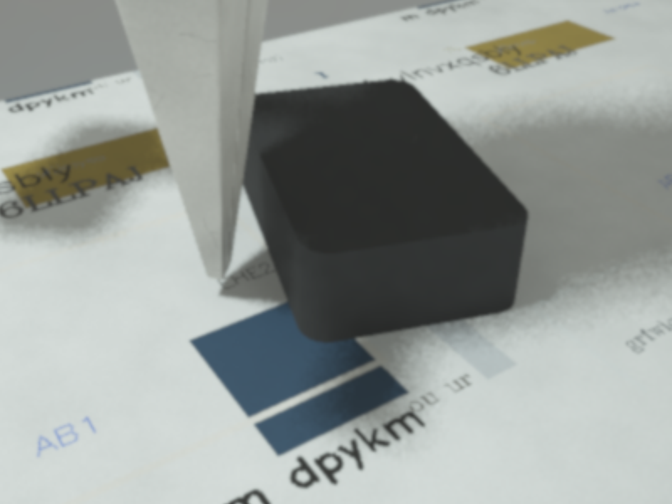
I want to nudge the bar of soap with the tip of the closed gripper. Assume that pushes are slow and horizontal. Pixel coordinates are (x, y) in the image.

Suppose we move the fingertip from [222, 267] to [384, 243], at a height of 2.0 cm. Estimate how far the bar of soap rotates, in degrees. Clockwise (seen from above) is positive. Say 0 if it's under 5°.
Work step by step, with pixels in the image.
In the image, it goes mostly right.
The center of mass is at [364, 191]. Projected to the push's height, it's at [364, 172].
The push's line passes below the center of mass.
Pushing right, below the center of mass, turns it counterclockwise.
Answer: -22
